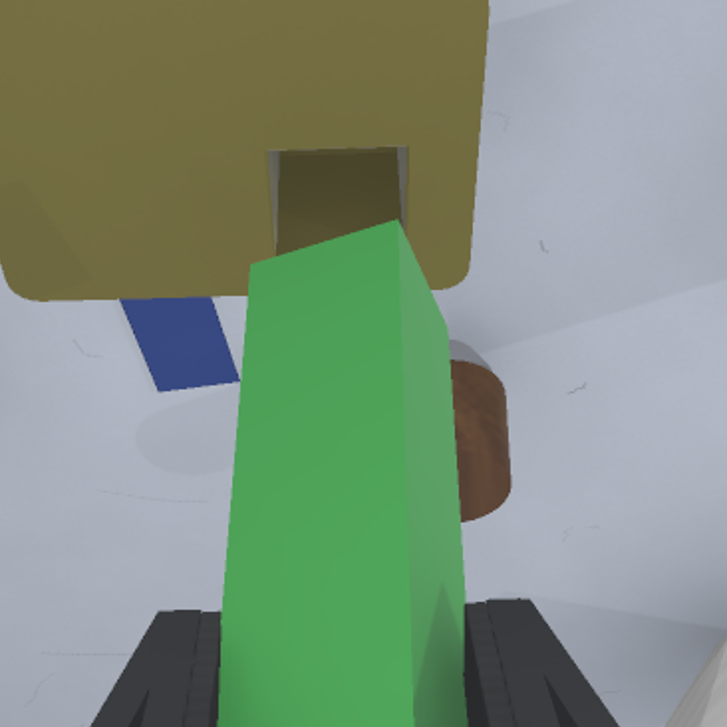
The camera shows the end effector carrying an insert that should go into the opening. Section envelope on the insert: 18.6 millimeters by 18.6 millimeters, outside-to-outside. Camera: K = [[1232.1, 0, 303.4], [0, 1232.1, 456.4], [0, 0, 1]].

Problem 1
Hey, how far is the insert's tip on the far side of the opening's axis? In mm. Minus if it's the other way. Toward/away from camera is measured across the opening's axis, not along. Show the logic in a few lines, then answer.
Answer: Tip at [351, 294], opening at [338, 205]
Gap along the axis ≈ 26.9 mm
Pushed straight in, it lands at [347, 158]
Its miss has a component of 47.1 px towards the camera
Scale that way ≈ 5.83 px/mm
Offset = 47.1 / 5.83 = 8.1 mm
So: -8.1
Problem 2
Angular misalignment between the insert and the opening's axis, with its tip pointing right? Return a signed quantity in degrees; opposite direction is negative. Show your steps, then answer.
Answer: Tip at [351, 294]
50 mm back along its center line: [349, 650]
If it were straight, that would be at [361, 650]
The difference has a component of 11.2 px left
At about 10.39 px/mm, that's 11.2 / 10.39 = 1.1 mm
Its rear end leans asin(1.1 / 50) = 1° that way, so its tip points right
So: 1
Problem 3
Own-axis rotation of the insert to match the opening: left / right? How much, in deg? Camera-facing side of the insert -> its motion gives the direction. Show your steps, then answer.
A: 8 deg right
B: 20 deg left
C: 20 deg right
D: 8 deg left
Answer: Across its tip, its midline runs from [285, 313] to [420, 274]
Matched to the opening, that would run from [279, 295] to [423, 293]
So it's rolled about 20° left
So: C
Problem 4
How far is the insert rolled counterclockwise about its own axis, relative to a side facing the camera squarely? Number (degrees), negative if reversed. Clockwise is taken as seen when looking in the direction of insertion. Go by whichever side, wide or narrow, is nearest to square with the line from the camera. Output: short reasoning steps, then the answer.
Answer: Across its tip, its midline runs from [285, 313] to [420, 274]
Square to the camera, that would run from [279, 294] to [423, 294]
So it's rolled about 21° counterclockwise
So: 21
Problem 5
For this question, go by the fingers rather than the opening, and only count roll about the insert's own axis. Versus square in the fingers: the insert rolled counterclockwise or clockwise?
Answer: Counterclockwise
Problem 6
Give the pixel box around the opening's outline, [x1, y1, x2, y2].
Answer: [267, 148, 406, 258]
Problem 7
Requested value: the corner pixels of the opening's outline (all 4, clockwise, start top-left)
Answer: [267, 152], [406, 148], [404, 254], [276, 258]
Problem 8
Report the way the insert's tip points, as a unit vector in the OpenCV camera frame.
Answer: [0.03, -0.77, 0.64]
